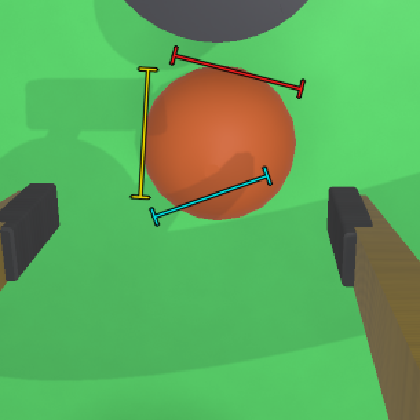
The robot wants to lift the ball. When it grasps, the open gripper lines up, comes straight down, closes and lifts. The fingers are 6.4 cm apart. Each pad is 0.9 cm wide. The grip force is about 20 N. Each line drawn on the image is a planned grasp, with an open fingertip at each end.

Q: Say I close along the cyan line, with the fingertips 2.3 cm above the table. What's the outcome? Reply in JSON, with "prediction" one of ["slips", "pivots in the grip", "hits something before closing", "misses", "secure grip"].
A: {"prediction": "hits something before closing"}
